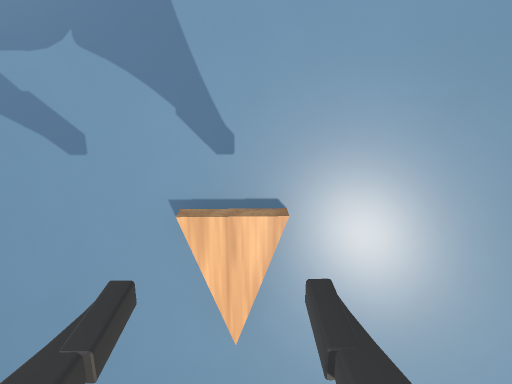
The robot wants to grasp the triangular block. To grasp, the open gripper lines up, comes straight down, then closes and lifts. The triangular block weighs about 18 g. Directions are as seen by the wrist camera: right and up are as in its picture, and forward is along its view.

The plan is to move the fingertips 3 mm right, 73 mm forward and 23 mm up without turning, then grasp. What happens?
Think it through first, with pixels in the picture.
Open fingertips: [186, 213] and [292, 212]
Their height above the table: 2 mm
Way in: a finger hits the triangular block at [180, 228].
Answer: A finger hits the triangular block on the way in.
